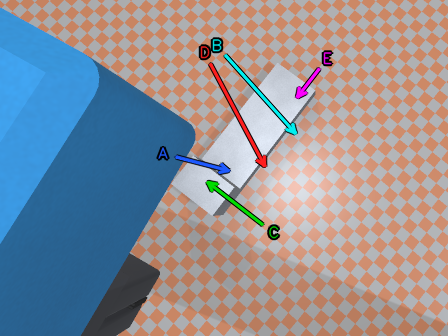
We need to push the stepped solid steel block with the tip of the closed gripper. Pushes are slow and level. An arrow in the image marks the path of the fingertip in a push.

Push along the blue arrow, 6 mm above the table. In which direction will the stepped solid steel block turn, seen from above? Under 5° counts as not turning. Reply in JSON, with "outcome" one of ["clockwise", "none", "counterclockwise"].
{"outcome": "counterclockwise"}
